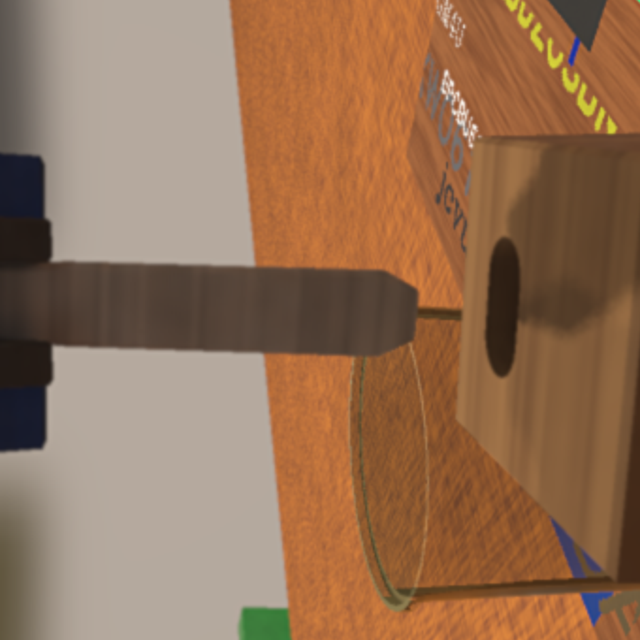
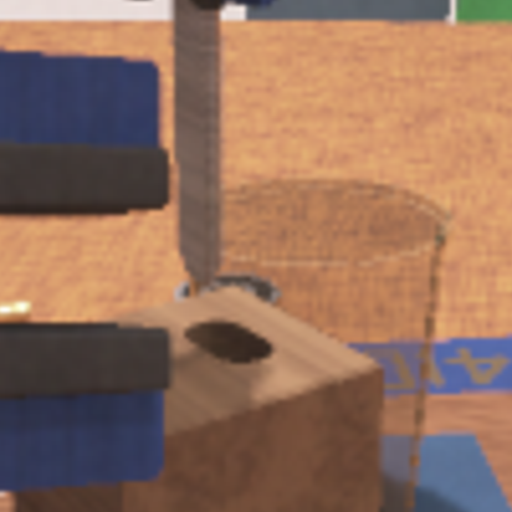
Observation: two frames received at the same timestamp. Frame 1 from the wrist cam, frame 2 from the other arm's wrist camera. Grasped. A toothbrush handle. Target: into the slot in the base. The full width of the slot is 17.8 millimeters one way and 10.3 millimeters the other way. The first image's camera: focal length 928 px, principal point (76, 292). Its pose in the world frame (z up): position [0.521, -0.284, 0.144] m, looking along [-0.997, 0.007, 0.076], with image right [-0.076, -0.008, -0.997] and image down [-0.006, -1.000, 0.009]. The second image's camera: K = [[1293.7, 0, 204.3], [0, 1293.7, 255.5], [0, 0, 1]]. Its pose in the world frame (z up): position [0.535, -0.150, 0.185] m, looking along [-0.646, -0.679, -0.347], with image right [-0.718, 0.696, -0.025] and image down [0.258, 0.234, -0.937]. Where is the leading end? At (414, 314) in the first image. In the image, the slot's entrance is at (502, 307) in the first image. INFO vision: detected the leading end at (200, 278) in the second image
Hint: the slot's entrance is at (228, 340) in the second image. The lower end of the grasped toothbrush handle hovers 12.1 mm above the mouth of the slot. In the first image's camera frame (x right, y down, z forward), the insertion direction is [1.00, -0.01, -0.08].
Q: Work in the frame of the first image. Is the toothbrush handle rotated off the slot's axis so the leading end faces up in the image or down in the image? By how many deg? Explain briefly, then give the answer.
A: Leading end at (414, 314)
30 mm back along its center line: (164, 307)
If it were straight, that would be at (163, 316)
The difference has a component of 9.2 px up in the image
At about 8.18 px/mm, that's 9.2 / 8.18 = 1.1 mm
Its tail end leans asin(1.1 / 30) = 2° that way, so its leading end points down in the image
Answer: down, 2 degrees
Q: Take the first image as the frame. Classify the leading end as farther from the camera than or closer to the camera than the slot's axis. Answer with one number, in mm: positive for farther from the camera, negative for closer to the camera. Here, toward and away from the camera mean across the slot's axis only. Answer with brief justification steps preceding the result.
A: The first image: leading end at (414, 314), slot at (502, 307)
The second image: leading end at (200, 278), slot at (228, 340)
Let g be the gap along the axis, d the offset away from the first image's camera, and s the offset downward in the first image
s ≈ 0.8 mm
In the first image it looks 9.6 mm out along the axis: 0.94 g + 0.35 d = 9.6
In the second image it looks -4.2 mm across the axis (right is positive): 0.7 d - 0.71 s = -4.2
Solving: g = 12.1 mm, d = -5.2 mm
Answer: -5.2
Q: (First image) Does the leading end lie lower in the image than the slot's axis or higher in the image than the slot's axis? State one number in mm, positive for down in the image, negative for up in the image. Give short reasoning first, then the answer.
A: Leading end at (414, 314), slot at (502, 307)
Gap along the axis ≈ 12.1 mm
Pushed straight in, it lands at (518, 314)
Its miss has a component of 6.5 px down in the image
Scale that way ≈ 8.2 px/mm
Offset = 6.5 / 8.2 = 0.8 mm
Answer: +0.8
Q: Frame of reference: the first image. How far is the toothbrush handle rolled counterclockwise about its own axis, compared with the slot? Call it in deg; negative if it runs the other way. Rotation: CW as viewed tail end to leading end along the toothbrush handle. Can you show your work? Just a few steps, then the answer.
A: Across its leading end, its midline runs from (411, 340) to (417, 288)
Matched to the slot, that would run from (412, 340) to (417, 288)
So it's rolled about 2° clockwise
Answer: -2
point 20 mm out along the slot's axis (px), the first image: (338, 308)
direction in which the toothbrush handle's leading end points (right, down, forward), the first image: [1.00, 0.03, -0.06]
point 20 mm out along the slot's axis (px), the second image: (226, 222)
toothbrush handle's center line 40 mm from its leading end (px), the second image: (196, 22)
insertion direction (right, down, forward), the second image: [0.02, 0.94, 0.35]
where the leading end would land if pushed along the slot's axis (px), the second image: (202, 349)
